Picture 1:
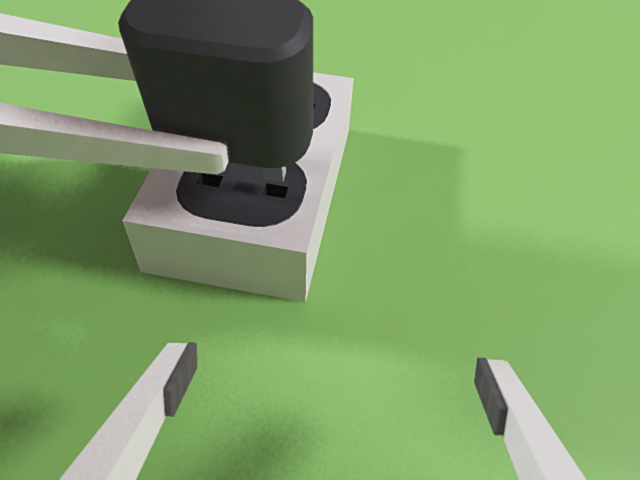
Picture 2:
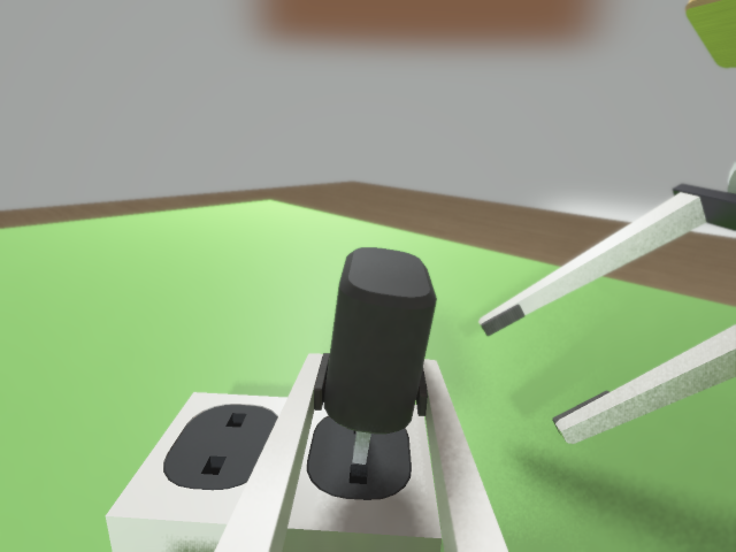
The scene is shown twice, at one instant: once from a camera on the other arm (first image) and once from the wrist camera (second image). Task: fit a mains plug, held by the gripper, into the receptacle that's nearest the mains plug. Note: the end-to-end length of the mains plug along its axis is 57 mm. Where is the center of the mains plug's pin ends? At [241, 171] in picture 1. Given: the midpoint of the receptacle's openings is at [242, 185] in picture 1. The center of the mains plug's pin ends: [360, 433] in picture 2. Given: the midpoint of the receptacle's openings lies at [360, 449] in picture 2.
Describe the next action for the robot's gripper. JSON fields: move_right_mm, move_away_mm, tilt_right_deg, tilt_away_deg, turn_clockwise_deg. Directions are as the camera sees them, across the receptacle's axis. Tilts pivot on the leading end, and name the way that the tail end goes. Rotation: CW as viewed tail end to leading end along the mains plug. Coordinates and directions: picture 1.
{"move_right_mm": 0.0, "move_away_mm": 0.0, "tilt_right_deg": 2, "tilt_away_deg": 6, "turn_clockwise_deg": 0}
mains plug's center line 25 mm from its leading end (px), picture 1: [231, 113]
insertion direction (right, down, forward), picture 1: [-0.03, 0.63, 0.77]
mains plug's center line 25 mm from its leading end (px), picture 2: [372, 366]
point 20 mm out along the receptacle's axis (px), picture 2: [362, 397]
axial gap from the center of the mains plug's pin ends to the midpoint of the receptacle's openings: 6.3 mm
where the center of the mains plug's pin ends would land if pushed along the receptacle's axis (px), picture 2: [360, 448]
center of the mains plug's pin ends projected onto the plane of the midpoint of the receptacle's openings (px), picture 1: [242, 185]
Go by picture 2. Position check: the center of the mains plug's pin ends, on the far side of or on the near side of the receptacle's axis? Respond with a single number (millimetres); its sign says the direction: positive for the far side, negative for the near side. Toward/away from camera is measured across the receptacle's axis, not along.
0.0
